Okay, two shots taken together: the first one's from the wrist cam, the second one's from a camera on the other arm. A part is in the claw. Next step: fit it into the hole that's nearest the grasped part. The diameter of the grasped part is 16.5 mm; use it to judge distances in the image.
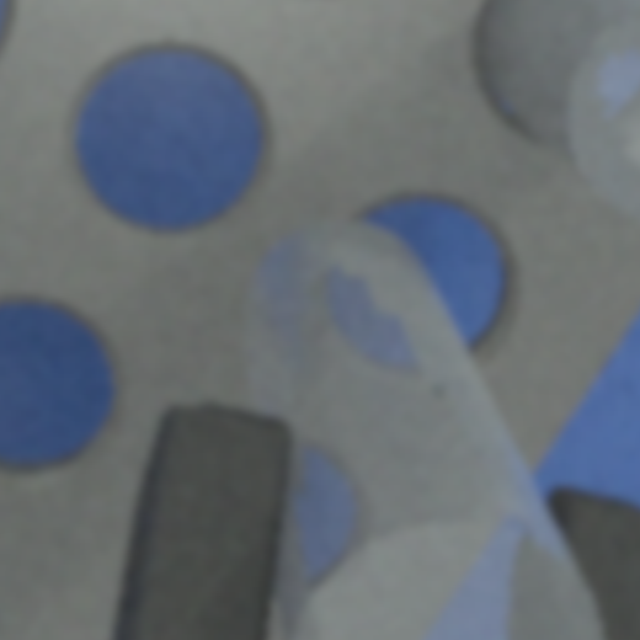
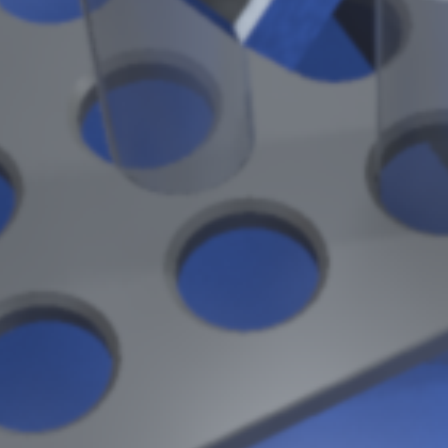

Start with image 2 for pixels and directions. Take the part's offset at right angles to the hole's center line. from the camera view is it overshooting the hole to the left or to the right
to the left

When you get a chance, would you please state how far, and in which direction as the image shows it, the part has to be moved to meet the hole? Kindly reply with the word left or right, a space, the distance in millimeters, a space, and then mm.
right 5.5 mm

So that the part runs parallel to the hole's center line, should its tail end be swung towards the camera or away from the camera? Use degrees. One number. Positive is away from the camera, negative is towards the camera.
0

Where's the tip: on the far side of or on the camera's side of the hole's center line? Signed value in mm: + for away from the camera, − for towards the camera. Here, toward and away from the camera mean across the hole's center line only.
+7.1

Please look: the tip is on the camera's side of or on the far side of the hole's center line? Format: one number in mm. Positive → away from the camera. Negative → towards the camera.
+7.1

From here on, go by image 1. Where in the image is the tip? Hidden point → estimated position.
(339, 312)

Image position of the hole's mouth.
(419, 292)

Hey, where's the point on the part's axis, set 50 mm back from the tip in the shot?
(404, 527)

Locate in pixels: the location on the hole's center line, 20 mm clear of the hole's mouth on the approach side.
(447, 352)

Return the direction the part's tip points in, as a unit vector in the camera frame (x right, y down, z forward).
[-0.13, -0.32, 0.94]

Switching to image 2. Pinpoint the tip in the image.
(182, 141)

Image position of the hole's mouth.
(246, 264)

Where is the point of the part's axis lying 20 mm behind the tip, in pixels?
(165, 18)

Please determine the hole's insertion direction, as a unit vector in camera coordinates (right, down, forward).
[0.03, 0.52, 0.85]

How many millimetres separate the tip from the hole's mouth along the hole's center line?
15.0 mm

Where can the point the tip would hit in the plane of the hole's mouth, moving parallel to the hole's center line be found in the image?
(194, 221)

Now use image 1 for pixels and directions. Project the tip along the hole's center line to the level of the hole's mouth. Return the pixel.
(326, 269)

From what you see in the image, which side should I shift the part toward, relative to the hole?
The right

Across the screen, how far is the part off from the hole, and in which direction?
7.2 mm to the left

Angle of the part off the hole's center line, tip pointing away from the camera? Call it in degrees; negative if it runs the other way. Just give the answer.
0

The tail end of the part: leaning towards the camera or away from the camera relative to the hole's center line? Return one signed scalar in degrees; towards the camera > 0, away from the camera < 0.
0
